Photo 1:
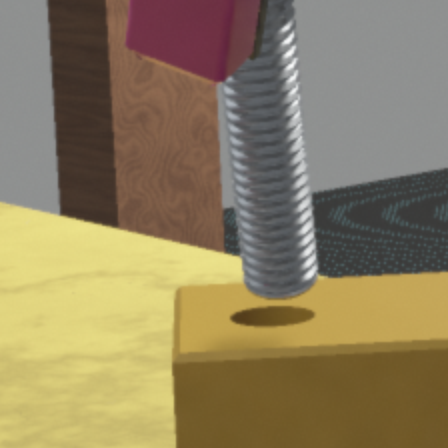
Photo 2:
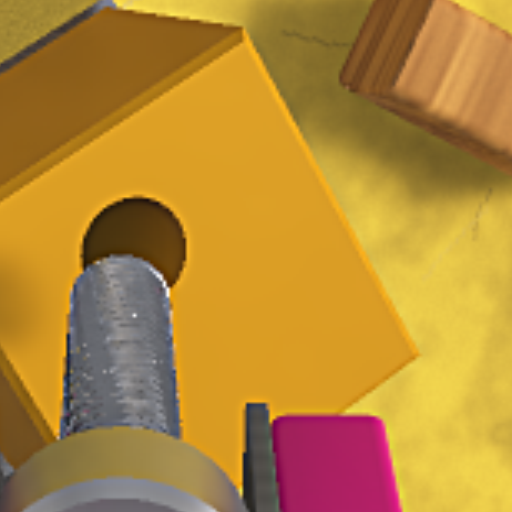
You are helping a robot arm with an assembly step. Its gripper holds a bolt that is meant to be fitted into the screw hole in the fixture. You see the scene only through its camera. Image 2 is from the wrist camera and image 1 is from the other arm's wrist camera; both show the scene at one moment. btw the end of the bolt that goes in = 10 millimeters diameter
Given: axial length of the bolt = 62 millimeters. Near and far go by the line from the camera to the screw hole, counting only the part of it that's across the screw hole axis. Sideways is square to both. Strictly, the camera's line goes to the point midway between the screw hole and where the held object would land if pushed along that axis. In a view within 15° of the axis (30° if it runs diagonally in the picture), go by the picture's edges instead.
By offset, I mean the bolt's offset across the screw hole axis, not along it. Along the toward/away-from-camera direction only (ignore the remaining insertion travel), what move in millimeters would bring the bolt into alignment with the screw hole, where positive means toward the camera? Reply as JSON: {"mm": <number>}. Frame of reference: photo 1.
{"mm": -5.0}

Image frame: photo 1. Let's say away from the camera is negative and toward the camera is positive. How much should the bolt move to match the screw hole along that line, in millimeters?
-5.0 mm

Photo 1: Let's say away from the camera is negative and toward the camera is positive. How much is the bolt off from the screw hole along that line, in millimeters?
+5.0 mm

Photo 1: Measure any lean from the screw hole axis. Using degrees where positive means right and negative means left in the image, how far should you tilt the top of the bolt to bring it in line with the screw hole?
3°

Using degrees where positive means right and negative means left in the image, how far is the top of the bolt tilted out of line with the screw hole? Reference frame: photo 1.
-3°

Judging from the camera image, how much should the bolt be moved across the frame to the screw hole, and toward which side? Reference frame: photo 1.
1.3 mm toward the left

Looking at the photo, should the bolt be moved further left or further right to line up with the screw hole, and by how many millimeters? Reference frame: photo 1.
Further left, 1.3 mm

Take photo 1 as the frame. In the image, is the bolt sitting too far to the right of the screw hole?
Yes

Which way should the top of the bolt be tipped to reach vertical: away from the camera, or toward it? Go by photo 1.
away

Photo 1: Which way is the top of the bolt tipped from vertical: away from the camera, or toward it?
toward
